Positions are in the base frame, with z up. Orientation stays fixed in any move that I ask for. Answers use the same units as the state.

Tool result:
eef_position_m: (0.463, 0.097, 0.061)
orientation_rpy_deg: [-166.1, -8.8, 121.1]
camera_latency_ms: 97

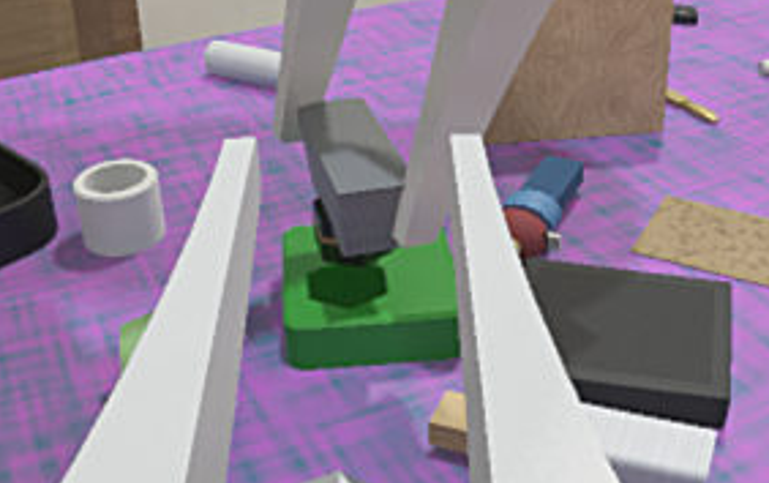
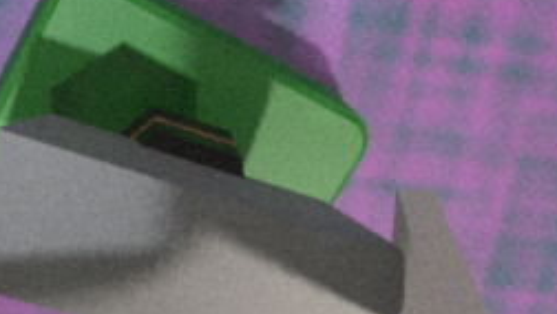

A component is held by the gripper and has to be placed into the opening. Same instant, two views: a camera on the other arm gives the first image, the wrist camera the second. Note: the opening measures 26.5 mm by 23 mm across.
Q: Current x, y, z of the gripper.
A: (0.463, 0.097, 0.061)
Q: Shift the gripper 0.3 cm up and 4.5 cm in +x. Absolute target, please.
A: (0.508, 0.097, 0.064)
